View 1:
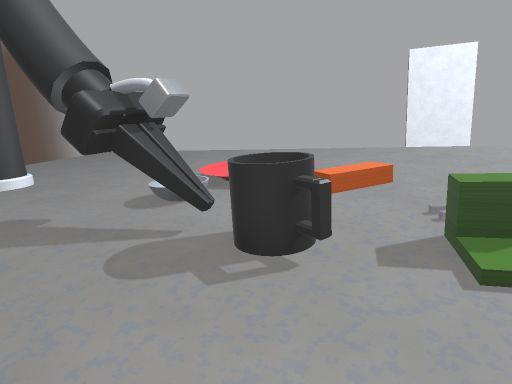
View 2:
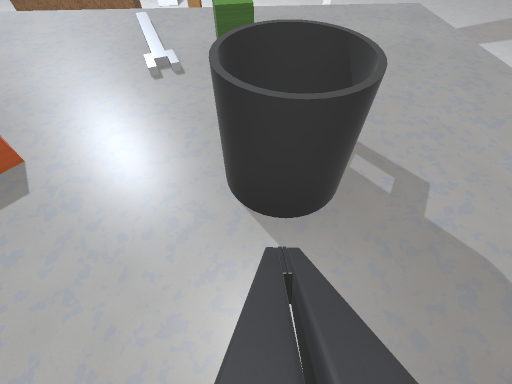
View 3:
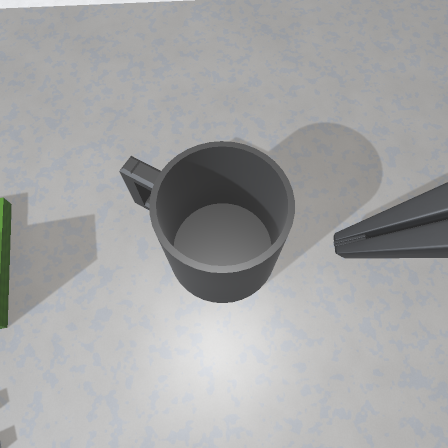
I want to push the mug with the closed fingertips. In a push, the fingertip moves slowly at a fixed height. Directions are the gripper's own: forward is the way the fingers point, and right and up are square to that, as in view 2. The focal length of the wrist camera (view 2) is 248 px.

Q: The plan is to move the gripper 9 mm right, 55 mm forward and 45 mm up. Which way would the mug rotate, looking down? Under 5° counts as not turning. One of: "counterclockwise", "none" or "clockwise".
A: none
